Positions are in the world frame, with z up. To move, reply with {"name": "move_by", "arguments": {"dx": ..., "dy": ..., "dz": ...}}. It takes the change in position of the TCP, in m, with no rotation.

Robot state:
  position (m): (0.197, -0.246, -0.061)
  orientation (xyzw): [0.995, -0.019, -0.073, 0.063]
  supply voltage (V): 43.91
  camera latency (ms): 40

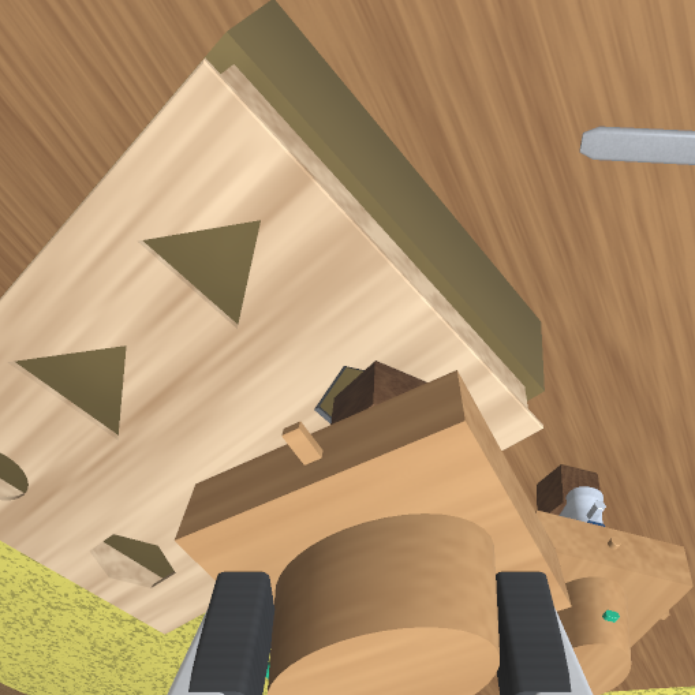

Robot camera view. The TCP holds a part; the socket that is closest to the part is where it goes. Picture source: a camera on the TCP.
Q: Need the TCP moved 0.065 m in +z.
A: {"name": "move_by", "arguments": {"dx": 0.000, "dy": 0.000, "dz": 0.065}}

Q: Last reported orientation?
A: [0.995, -0.019, -0.073, 0.063]
